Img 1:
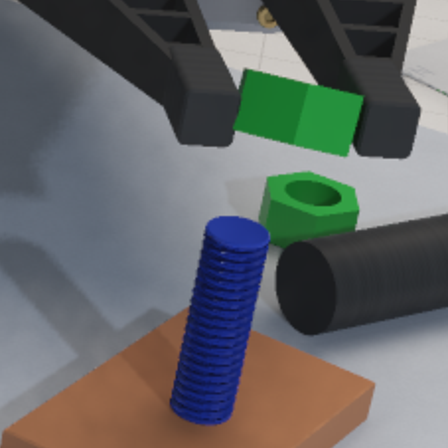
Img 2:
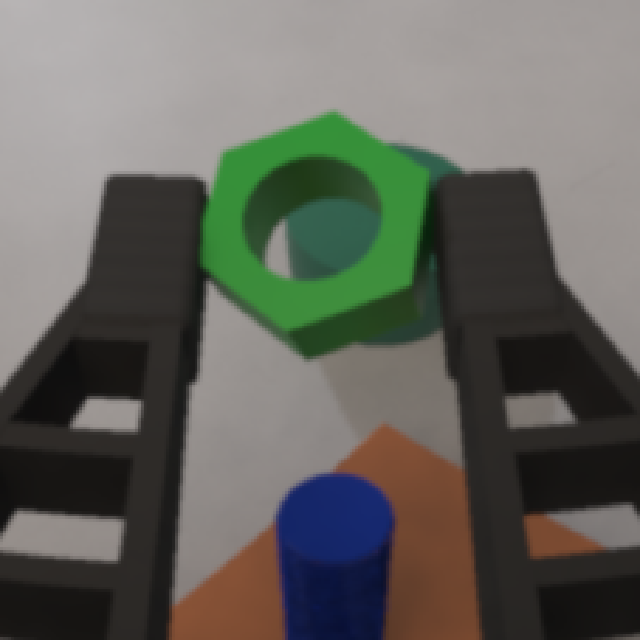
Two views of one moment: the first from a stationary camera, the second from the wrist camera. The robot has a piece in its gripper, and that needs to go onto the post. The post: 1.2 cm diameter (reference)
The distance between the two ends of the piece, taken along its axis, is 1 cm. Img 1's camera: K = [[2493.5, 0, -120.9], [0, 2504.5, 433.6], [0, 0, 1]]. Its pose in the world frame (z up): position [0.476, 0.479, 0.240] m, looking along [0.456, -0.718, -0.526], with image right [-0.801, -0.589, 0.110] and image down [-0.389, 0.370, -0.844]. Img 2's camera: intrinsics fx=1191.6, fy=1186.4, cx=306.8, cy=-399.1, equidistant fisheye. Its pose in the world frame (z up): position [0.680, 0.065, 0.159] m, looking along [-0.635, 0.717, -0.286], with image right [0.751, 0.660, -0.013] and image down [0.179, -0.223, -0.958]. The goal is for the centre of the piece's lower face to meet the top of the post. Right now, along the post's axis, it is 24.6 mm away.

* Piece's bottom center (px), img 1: (287, 142)
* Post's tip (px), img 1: (238, 230)
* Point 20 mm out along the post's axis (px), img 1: (259, 126)
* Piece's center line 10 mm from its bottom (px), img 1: (302, 83)
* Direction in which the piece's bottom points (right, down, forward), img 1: [-0.23, 0.96, 0.17]
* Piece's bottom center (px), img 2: (330, 256)
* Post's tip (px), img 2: (335, 516)
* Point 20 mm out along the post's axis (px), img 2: (335, 412)
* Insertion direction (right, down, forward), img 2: [0.01, 0.96, 0.29]
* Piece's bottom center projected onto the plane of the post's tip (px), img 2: (330, 397)
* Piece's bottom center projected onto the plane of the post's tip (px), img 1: (258, 273)
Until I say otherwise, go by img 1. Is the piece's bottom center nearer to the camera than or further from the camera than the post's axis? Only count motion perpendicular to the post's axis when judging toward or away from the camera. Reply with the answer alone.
Nearer
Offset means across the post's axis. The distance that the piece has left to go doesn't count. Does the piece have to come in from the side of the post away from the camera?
No
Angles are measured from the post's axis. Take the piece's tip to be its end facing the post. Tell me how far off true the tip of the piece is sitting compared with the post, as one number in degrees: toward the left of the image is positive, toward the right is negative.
3°
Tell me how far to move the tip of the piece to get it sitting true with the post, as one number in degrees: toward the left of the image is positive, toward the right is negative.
-3°
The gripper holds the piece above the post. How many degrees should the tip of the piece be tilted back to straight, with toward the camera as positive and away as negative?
-22°
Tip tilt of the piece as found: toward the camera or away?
As found, the tip is tilted 22° toward the camera.
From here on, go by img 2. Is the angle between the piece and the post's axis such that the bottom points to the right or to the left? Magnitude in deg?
Right, 9 degrees
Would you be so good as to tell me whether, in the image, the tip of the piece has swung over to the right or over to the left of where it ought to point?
It has swung 9° over to the right.
